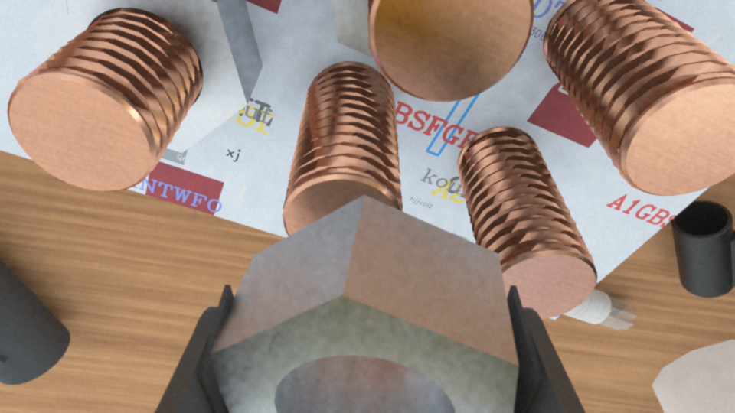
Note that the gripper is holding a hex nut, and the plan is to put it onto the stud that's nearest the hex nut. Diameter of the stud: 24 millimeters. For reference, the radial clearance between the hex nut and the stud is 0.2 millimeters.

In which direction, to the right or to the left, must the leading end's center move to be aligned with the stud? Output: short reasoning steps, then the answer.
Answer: Leading end at (377, 304), stud at (342, 224)
Gap along the axis ≈ 16.3 mm
Pushed straight on, it lands at (377, 236)
Its miss has a component of 34.6 px to the right
Scale that way ≈ 5.18 px/mm
Offset = 34.6 / 5.18 = 6.7 mm
Answer: left
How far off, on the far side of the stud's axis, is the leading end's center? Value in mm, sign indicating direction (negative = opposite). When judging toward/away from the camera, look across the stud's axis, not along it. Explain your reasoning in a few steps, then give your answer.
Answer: Leading end at (377, 304), stud at (342, 224)
Gap along the axis ≈ 16.3 mm
Pushed straight on, it lands at (377, 236)
Its miss has a component of 11.3 px further from the camera
Scale that way ≈ 3.75 px/mm
Offset = 11.3 / 3.75 = 3.0 mm
Answer: 3.0
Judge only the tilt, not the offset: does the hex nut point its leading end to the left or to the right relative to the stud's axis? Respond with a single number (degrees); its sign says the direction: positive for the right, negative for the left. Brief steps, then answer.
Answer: Leading end at (377, 304)
10 mm back along its center line: (371, 352)
If it were straight, that would be at (378, 356)
The difference has a component of 7.2 px to the left
At about 6.56 px/mm, that's 7.2 / 6.56 = 1.1 mm
Its back end leans asin(1.1 / 10) = 6° that way, so its leading end points to the right
Answer: 6
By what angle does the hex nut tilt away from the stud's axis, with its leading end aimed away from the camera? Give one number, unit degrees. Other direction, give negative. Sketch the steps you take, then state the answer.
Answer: Leading end at (377, 304)
10 mm back along its center line: (371, 352)
If it were straight, that would be at (378, 356)
The difference has a component of 3.9 px nearer to the camera
At about 3.66 px/mm, that's 3.9 / 3.66 = 1.1 mm
Its back end leans asin(1.1 / 10) = 6° that way, so its leading end points further from the camera
Answer: 6
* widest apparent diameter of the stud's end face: 114 px
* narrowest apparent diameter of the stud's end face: 83 px
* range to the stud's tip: 9.1 cm
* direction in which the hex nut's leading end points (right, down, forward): [0.11, -0.55, 0.82]
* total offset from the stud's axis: 7.3 mm
